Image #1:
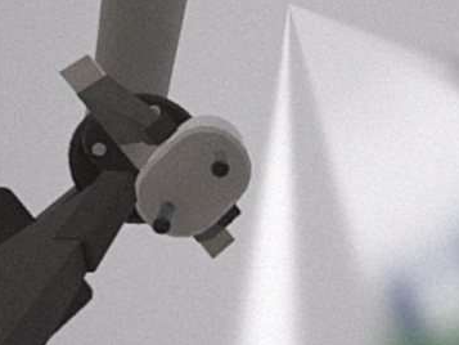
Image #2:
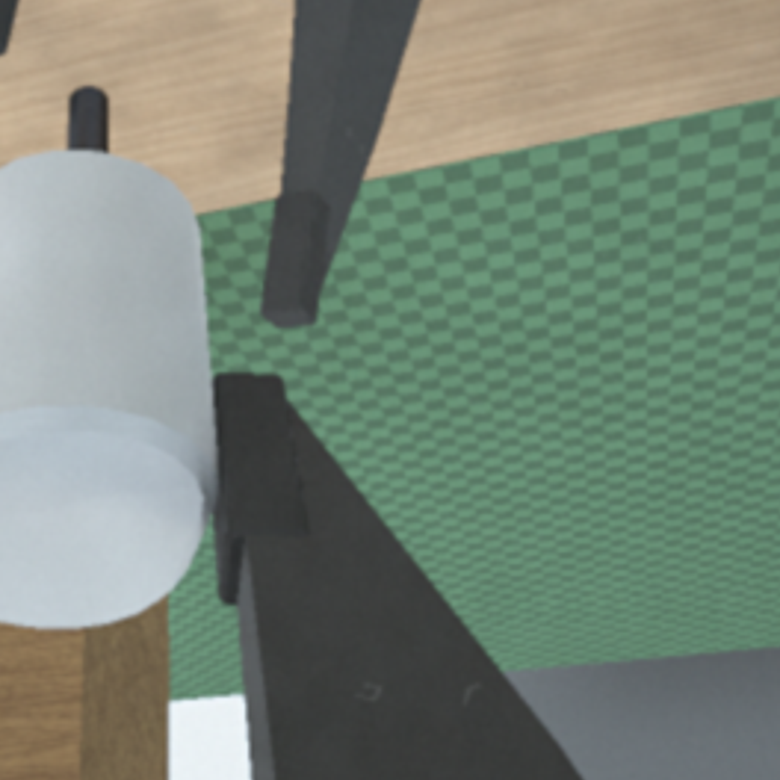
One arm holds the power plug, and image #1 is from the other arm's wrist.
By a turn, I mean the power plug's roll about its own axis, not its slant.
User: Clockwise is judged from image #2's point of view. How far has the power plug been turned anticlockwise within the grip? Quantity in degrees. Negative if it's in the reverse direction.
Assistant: -9

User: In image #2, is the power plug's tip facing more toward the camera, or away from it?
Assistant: Away

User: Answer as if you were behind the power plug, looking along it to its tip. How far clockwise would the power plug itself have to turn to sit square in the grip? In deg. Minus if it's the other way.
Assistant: -9

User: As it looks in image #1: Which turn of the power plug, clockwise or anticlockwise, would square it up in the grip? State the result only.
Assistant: Clockwise

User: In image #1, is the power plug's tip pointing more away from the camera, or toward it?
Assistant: Toward

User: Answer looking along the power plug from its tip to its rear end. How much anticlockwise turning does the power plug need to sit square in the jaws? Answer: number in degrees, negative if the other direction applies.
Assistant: -9
